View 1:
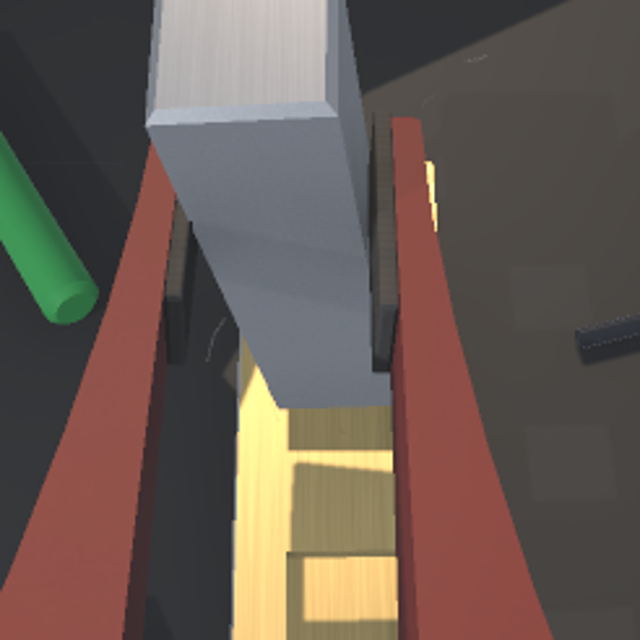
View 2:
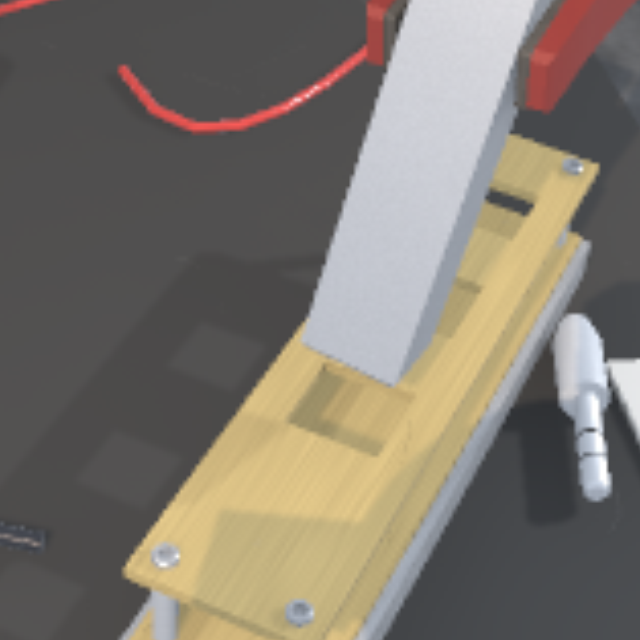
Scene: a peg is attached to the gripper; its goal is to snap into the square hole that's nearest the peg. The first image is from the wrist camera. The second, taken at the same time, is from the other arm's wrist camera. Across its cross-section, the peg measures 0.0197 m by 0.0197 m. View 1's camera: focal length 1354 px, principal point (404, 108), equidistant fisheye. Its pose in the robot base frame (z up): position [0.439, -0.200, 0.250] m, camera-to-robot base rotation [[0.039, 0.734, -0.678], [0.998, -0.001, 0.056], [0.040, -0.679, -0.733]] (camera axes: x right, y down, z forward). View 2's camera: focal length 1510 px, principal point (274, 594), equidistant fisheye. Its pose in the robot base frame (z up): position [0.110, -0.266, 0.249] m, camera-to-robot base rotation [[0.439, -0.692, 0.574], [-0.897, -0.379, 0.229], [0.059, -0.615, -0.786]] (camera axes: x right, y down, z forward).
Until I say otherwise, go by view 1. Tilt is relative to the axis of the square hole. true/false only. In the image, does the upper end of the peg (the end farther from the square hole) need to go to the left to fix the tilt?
false
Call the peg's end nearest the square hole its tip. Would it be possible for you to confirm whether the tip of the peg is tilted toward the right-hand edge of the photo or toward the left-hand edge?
It is tilted toward the right-hand edge.
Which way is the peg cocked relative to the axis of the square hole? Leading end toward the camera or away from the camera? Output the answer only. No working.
Away
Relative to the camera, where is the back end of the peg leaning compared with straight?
Toward the camera
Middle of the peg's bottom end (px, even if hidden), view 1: (336, 354)
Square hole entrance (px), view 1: (343, 402)
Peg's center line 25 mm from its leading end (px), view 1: (321, 302)
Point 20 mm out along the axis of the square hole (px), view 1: (343, 343)
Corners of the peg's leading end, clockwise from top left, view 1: (286, 308), (386, 304), (388, 400), (286, 404)
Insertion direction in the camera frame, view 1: [-0.04, 0.68, 0.73]
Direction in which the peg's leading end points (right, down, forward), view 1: [0.05, 0.49, 0.87]
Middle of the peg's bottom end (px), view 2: (364, 348)
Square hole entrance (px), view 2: (351, 407)
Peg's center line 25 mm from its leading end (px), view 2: (403, 237)
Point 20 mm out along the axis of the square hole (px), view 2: (361, 333)
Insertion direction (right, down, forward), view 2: [-0.06, 0.61, 0.79]
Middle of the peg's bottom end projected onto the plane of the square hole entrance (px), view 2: (356, 409)
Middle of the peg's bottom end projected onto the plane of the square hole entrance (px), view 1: (336, 403)
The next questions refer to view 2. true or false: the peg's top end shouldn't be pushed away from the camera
true
